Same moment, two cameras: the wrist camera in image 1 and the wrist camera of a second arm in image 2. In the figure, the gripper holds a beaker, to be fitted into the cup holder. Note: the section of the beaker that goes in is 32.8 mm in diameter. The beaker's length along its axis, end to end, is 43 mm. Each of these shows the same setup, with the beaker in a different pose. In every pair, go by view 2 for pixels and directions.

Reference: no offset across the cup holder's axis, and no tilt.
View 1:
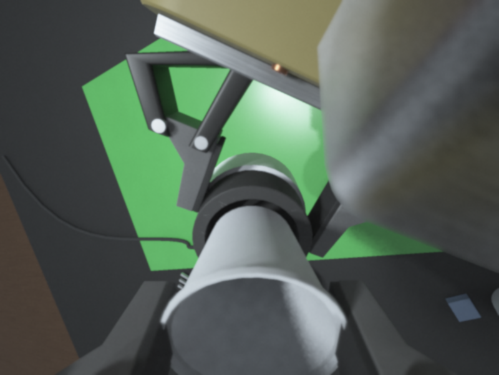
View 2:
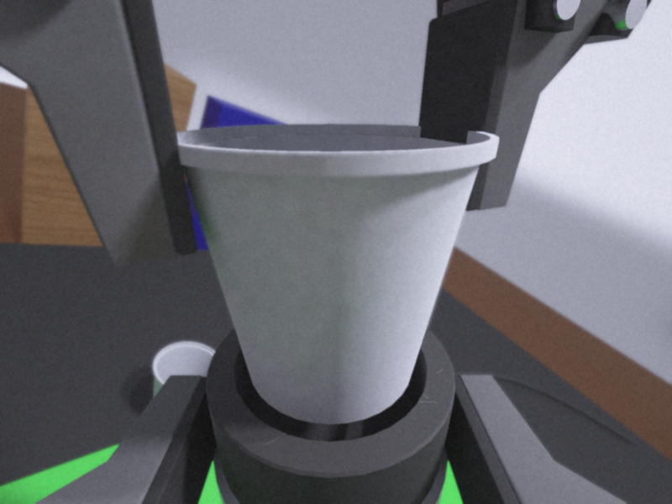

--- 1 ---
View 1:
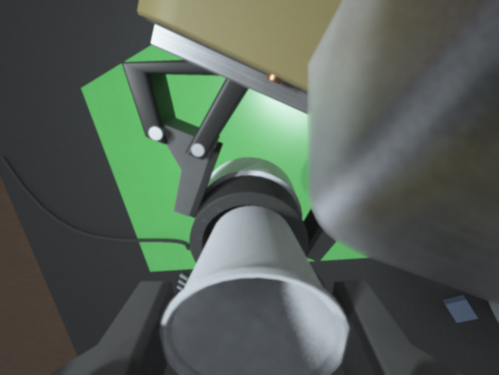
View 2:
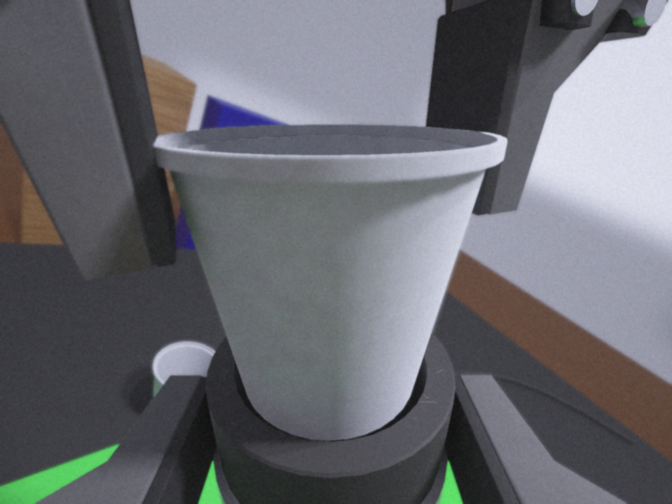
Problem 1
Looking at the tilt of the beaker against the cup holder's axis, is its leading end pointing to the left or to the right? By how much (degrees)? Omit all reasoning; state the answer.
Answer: 0°
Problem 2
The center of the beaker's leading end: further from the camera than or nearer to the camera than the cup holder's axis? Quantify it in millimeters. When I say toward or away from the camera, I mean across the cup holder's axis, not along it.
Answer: 2.9 mm nearer
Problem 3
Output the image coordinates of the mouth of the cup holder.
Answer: (330, 354)
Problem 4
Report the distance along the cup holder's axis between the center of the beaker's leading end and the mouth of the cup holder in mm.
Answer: 0.2 mm

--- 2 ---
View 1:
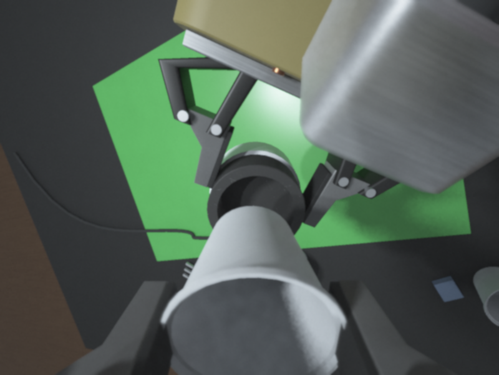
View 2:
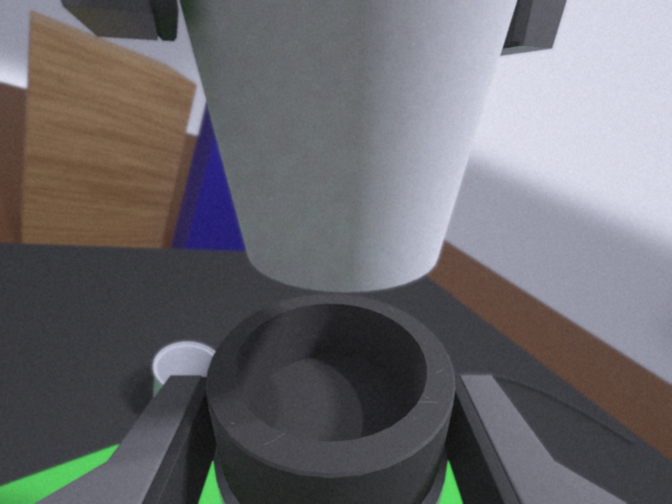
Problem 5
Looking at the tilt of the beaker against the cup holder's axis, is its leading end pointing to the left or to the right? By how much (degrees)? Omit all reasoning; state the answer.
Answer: 0°
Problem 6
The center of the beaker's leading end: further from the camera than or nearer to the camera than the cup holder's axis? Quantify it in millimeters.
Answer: 0.9 mm further
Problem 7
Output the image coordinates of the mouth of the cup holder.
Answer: (330, 354)
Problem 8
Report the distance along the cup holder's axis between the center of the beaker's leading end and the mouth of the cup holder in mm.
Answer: 24.4 mm

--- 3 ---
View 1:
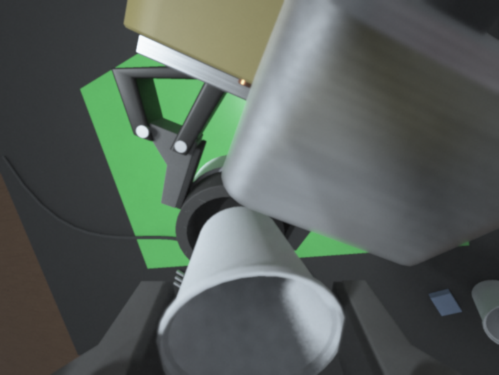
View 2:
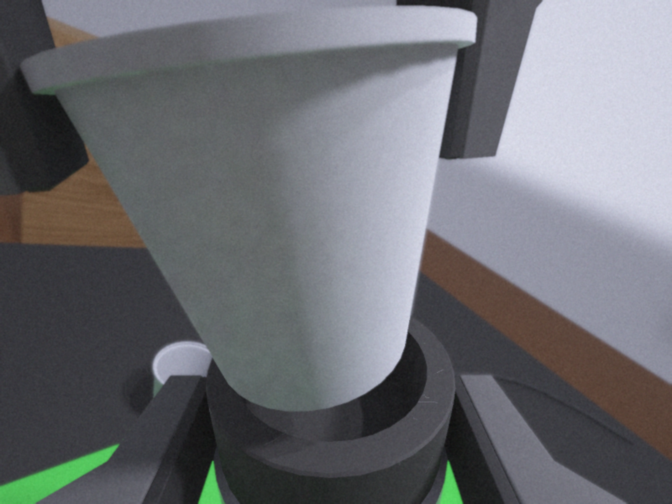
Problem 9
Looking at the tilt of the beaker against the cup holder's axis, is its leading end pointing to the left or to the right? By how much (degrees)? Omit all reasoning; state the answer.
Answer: 6° right
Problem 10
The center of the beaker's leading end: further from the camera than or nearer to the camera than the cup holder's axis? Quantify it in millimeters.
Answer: 4.9 mm nearer
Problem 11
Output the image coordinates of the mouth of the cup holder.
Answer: (330, 354)
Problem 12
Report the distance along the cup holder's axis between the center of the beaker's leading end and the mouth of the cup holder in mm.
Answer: 9.9 mm

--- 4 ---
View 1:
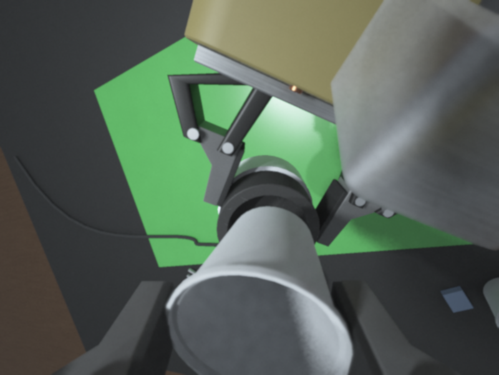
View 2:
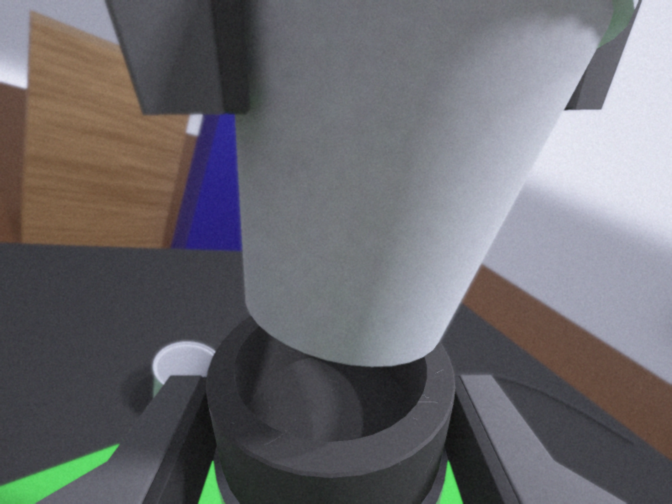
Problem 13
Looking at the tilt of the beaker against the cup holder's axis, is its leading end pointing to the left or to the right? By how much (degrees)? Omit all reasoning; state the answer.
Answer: 10° left
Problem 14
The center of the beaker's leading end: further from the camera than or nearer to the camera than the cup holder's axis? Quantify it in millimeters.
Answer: 5.4 mm nearer
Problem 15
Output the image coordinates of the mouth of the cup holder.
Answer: (330, 354)
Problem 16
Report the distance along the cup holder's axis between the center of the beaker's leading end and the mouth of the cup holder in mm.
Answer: 16.5 mm
